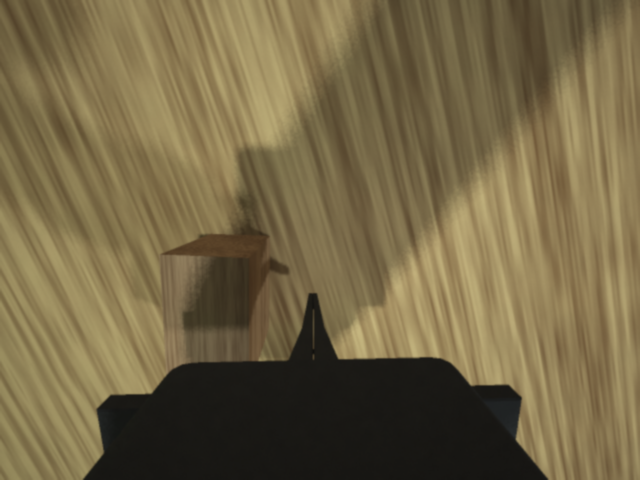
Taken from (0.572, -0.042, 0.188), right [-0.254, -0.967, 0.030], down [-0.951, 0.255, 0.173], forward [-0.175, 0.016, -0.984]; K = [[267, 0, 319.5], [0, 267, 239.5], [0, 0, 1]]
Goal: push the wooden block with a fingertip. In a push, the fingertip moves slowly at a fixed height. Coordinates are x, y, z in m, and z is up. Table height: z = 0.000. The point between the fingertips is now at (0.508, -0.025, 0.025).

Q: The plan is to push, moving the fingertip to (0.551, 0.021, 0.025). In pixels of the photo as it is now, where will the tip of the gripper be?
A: (223, 252)

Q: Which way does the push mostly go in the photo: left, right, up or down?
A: left

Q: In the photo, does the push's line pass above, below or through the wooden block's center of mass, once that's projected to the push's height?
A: Above it

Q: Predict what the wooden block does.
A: It slides, and turns counterclockwise by about 35° (seen from above).

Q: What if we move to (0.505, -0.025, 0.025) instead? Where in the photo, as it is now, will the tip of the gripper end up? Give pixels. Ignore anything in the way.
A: (314, 300)
